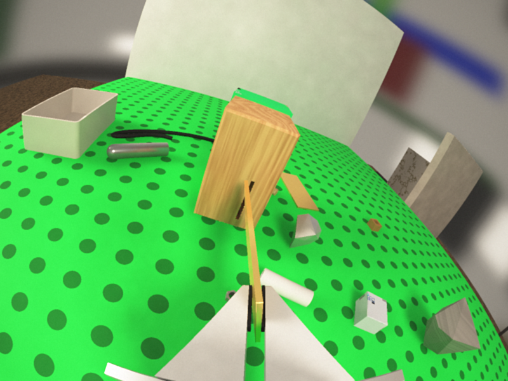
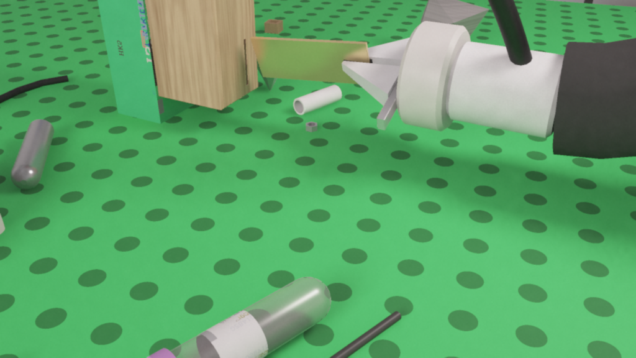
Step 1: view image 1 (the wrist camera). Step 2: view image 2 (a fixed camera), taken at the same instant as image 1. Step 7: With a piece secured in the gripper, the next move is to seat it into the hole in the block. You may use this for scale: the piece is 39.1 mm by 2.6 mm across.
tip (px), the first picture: x=246, y=203
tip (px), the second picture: x=257, y=57
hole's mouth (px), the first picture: x=244, y=201
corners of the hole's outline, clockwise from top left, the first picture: x=251, y=180, x=254, y=182, x=238, y=219, x=235, y=218
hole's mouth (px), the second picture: x=246, y=62
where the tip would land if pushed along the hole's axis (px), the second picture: x=245, y=55
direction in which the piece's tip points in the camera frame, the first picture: [-0.08, -0.48, 0.87]
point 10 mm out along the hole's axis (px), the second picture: x=256, y=64
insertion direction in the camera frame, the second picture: [-0.89, -0.23, 0.39]
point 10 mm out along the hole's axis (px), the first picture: x=243, y=208

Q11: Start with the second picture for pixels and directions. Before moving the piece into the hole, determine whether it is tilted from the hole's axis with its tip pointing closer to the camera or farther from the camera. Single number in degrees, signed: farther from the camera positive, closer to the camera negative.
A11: -2.8

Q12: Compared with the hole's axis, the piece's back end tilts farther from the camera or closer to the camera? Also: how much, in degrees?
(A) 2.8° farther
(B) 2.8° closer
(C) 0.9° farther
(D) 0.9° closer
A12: A
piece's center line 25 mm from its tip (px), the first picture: x=248, y=224
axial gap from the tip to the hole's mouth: 11 mm
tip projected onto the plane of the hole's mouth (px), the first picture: x=247, y=195
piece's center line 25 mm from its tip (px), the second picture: x=284, y=59

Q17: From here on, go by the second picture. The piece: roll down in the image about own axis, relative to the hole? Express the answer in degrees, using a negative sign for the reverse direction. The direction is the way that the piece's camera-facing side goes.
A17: 20.4

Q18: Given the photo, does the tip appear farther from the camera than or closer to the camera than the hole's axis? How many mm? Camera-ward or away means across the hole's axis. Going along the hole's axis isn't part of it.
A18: 2 mm closer

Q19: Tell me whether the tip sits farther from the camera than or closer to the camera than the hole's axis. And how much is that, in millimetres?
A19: 2 mm closer

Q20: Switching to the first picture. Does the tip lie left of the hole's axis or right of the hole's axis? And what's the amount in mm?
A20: 2 mm right

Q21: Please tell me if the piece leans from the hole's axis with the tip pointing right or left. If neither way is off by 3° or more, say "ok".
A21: left

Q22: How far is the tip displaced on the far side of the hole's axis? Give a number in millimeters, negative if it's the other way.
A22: -6

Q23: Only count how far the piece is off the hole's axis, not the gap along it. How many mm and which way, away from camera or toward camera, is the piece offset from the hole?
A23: 6 mm toward the camera.
